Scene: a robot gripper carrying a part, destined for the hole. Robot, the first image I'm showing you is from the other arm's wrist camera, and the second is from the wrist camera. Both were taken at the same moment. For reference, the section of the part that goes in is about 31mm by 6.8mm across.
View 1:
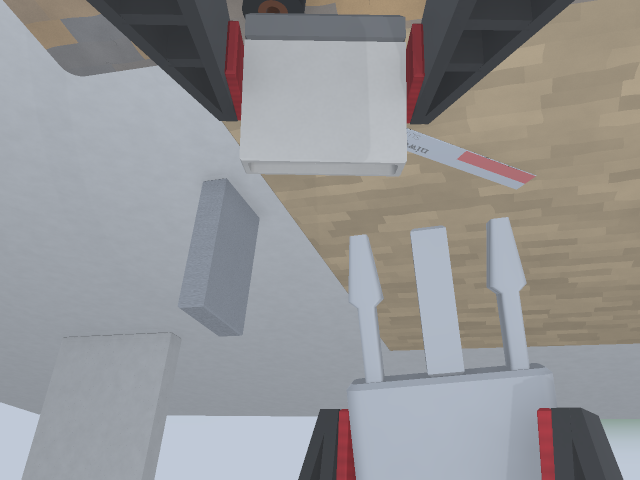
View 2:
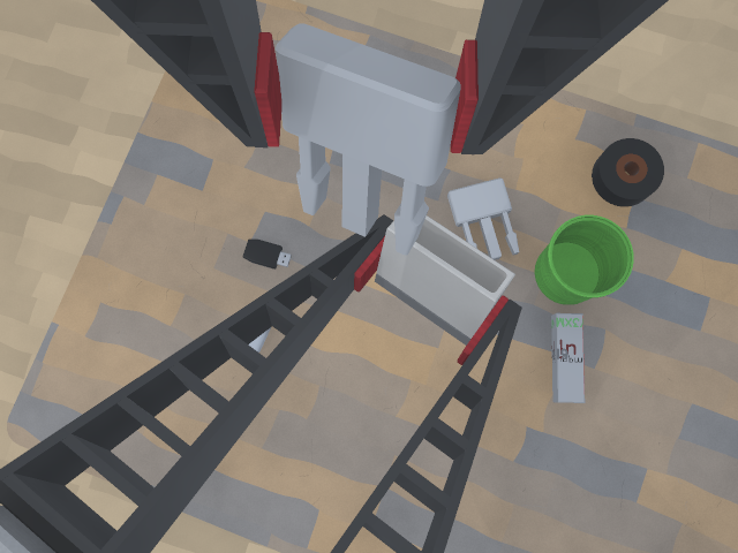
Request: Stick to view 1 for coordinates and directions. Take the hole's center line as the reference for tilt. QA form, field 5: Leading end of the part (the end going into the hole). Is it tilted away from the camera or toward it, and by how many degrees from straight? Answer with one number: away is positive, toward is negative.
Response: -5°
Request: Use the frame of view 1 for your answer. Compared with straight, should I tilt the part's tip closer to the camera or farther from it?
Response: Farther from the camera.
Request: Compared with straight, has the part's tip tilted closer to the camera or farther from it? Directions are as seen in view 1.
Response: Closer to the camera.
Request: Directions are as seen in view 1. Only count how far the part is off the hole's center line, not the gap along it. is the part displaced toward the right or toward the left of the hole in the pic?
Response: toward the right
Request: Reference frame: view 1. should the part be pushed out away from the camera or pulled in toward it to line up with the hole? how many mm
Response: pushed out away from the camera, 15.6 mm
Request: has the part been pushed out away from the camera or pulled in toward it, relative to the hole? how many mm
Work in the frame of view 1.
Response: pulled in toward the camera, 15.6 mm
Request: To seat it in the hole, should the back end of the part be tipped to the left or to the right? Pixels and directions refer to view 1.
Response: left
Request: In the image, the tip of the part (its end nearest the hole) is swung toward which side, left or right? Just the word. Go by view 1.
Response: left
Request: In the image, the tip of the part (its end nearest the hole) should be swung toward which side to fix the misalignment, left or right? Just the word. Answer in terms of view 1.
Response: right
